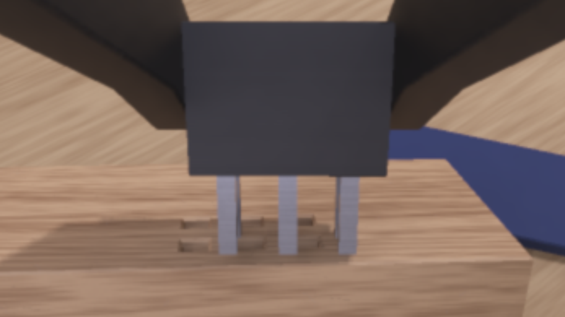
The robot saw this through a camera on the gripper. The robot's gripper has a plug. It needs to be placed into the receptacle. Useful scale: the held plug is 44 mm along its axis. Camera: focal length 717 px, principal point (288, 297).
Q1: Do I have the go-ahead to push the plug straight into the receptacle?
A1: Not yet. Swing the plug's rear end 9 deg closer to the camera, pivoting on its tip. Twist it 5 deg counterclockwise, as seen from its rear end. Shift the plug 8 mm left and 9 mm farther from the camera. Then push it straight in.

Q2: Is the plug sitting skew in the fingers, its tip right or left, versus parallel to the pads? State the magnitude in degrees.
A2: 0 deg
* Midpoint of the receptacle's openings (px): (249, 231)
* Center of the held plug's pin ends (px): (287, 243)
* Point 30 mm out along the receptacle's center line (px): (247, 95)
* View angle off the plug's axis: 74 deg
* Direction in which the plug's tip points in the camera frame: [0.00, 0.94, 0.35]
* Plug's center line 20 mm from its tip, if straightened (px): (288, 151)
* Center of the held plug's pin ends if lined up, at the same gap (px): (249, 225)
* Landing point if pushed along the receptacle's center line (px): (287, 249)
